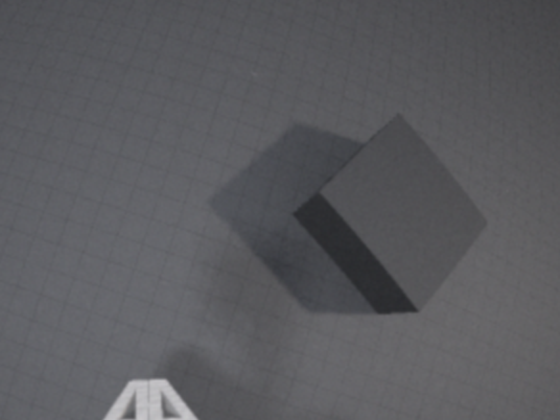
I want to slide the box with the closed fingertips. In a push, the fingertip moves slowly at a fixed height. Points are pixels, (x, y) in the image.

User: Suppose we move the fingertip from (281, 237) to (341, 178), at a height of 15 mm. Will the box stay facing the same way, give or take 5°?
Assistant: No.
